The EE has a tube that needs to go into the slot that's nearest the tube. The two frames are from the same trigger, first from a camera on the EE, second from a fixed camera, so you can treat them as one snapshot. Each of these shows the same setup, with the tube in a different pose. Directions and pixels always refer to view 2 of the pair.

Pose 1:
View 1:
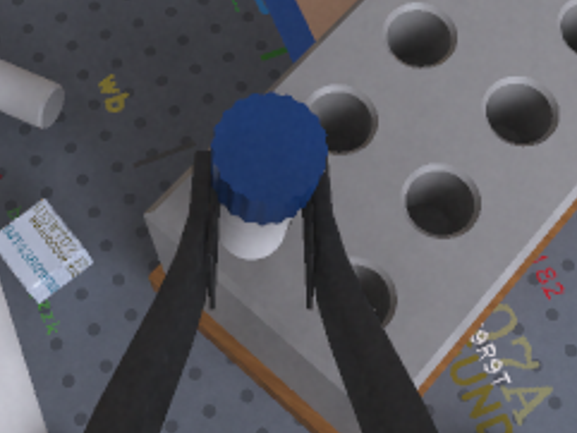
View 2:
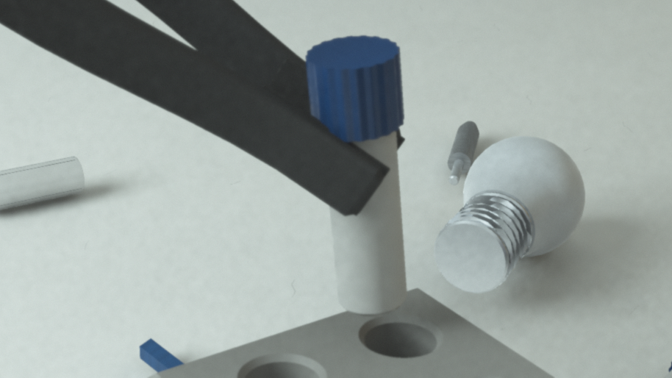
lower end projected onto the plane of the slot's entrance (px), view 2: (371, 330)

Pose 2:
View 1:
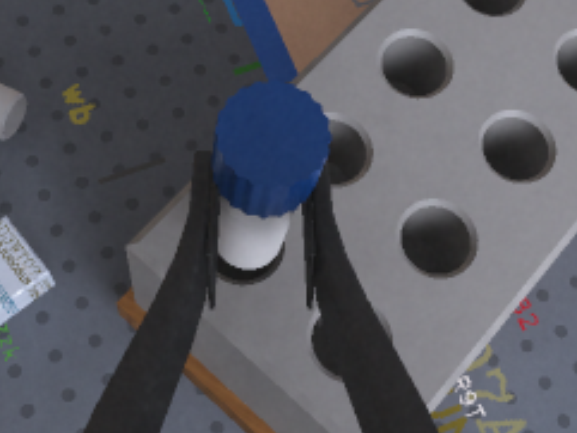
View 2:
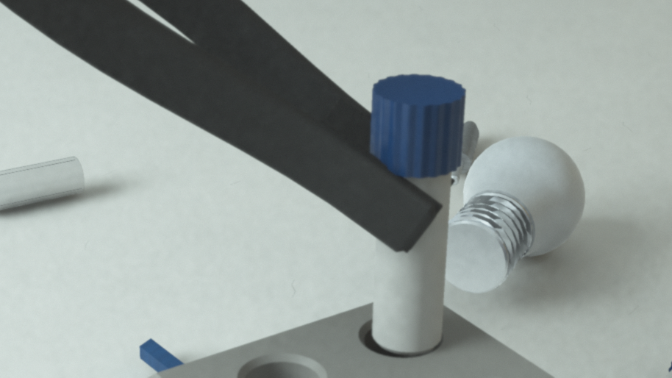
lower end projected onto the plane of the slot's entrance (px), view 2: (406, 339)

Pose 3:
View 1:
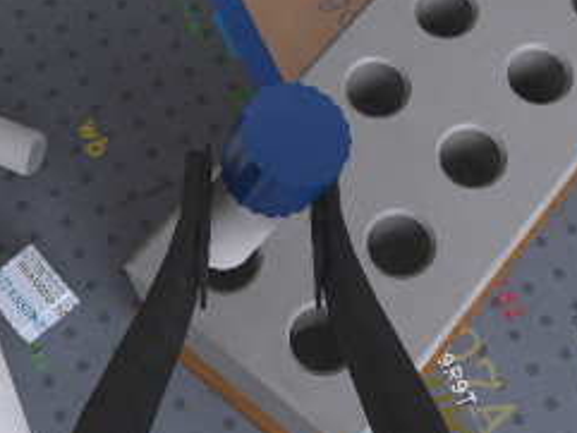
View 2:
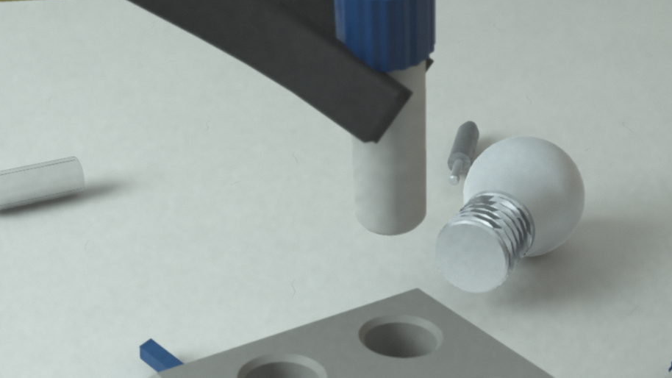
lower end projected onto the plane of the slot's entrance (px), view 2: (385, 332)
